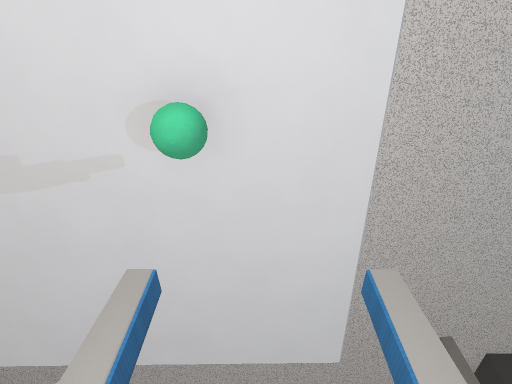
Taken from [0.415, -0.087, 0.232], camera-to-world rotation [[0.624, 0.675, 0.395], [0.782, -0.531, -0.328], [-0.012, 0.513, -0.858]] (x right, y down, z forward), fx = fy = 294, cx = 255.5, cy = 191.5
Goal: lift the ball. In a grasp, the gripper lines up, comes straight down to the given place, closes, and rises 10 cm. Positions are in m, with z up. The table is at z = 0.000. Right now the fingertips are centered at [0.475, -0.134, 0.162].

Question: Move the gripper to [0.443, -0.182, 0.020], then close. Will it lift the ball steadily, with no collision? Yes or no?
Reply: Yes

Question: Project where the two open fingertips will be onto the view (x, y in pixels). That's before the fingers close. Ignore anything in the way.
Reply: [139, 141] and [229, 141]

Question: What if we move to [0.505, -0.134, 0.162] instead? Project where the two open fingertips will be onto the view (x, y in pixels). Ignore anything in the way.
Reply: [217, 323] and [401, 324]

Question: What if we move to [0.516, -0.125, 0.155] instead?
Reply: [254, 314] and [426, 315]
